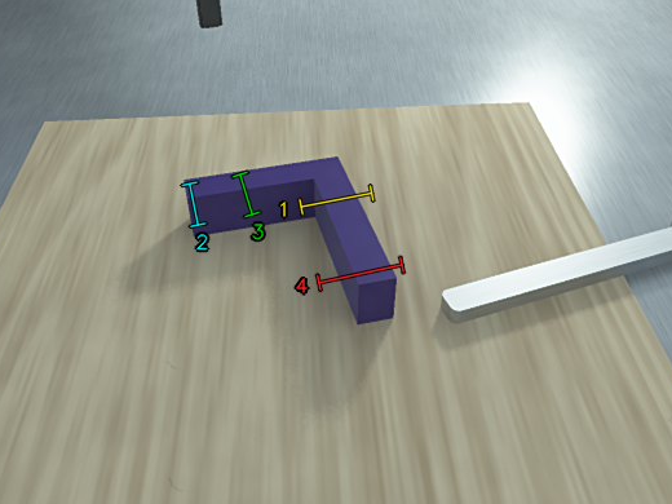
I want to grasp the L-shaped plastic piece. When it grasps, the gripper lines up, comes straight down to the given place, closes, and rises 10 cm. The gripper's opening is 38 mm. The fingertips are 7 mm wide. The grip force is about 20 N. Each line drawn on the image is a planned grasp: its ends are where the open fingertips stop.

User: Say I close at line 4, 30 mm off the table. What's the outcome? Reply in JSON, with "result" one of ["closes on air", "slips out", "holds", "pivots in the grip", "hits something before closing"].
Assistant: {"result": "closes on air"}
